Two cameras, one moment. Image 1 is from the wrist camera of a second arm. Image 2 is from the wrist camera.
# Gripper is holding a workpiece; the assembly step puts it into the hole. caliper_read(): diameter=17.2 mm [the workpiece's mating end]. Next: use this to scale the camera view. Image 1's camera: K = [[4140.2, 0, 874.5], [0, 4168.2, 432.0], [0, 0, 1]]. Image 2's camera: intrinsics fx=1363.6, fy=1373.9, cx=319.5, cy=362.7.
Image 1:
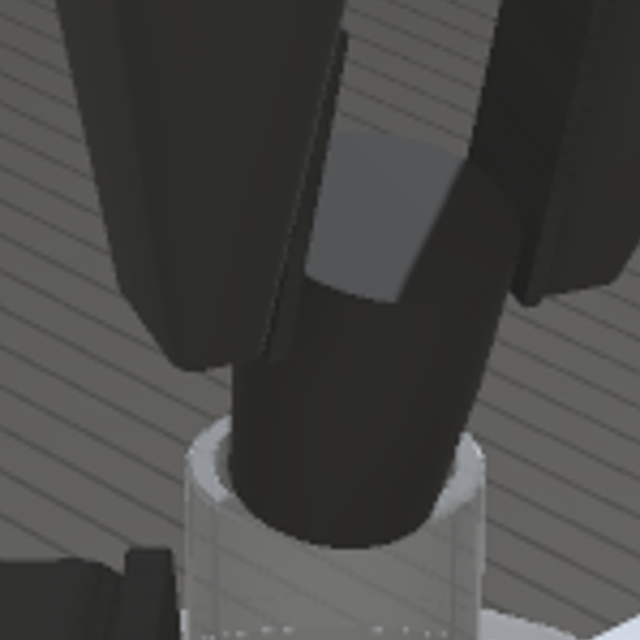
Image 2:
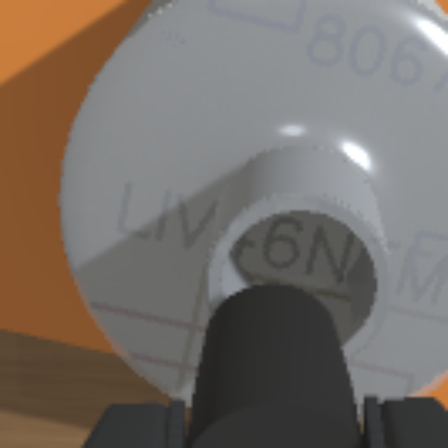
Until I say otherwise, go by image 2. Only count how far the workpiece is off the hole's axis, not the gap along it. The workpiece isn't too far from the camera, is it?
Yes, it is.
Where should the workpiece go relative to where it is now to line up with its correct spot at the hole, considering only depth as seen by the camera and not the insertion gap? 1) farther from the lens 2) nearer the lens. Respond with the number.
2
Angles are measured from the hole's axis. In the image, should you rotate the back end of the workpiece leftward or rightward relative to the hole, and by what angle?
Leftward, 1.6°
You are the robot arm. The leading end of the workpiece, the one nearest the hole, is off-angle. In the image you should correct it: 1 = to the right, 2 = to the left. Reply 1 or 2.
1
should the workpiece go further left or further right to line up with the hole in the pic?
further right
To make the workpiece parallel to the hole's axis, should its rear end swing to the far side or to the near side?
near side
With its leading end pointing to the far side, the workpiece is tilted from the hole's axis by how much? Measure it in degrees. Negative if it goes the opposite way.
-15.0
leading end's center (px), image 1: (334, 477)
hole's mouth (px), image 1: (335, 459)
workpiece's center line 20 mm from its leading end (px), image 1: (379, 254)
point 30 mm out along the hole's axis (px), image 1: (338, 71)
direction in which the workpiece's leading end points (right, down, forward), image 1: [-0.23, 0.75, 0.62]
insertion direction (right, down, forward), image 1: [-0.07, 0.88, 0.47]
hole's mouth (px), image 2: (299, 286)
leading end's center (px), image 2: (271, 339)
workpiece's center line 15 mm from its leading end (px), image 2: (274, 423)
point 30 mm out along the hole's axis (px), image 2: (302, 389)
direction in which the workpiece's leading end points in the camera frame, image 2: [-0.05, -0.59, 0.80]
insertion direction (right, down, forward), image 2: [-0.02, -0.37, 0.93]
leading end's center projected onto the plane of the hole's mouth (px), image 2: (271, 332)
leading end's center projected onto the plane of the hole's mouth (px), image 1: (333, 503)
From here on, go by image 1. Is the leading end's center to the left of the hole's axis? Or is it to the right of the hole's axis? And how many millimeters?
left, 0.1 mm
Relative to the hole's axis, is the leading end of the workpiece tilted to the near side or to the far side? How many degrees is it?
far side, 12.5°
